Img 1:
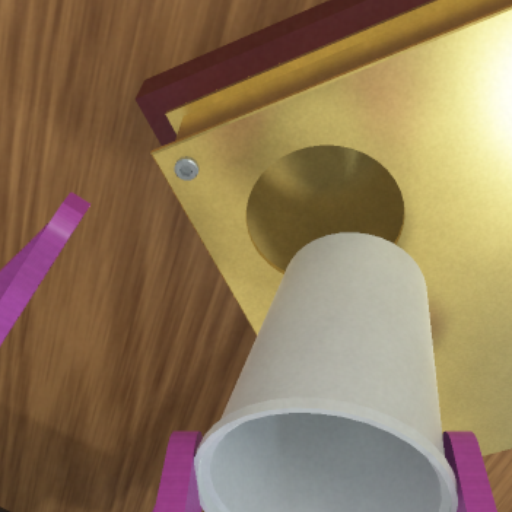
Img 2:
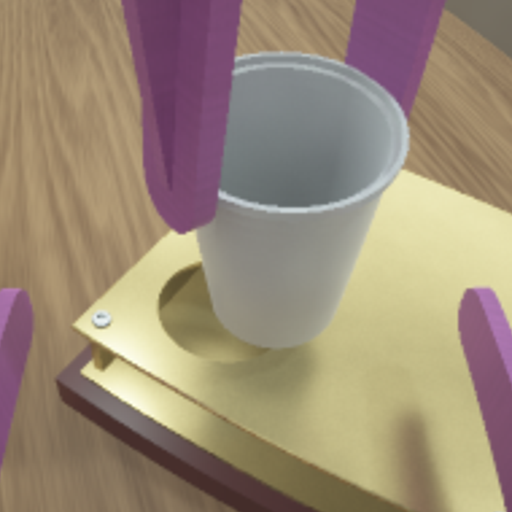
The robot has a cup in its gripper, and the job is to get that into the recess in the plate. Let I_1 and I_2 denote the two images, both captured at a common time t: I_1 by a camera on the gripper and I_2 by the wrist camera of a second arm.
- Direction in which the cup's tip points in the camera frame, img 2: [0.02, 0.68, 0.73]
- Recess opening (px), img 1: (325, 219)
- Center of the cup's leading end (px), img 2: (275, 292)
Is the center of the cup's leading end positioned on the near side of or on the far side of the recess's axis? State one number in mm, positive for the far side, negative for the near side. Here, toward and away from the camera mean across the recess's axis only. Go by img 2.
-3.5
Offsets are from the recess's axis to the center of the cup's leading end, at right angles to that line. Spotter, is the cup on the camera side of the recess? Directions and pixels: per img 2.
Yes
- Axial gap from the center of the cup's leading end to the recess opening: 12.2 mm
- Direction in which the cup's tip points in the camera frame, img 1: [0.15, -0.63, 0.76]
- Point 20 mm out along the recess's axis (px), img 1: (328, 271)
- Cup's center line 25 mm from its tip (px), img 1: (341, 376)
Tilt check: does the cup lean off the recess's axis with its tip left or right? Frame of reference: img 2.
Right
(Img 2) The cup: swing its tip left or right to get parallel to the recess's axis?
Left
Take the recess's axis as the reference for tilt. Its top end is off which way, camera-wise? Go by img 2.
Toward the camera.
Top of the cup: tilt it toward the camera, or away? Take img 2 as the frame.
Away
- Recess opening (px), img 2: (224, 306)
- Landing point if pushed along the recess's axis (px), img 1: (351, 260)
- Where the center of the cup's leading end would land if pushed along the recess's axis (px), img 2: (269, 324)
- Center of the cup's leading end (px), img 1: (354, 292)
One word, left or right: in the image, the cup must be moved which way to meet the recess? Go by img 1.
left
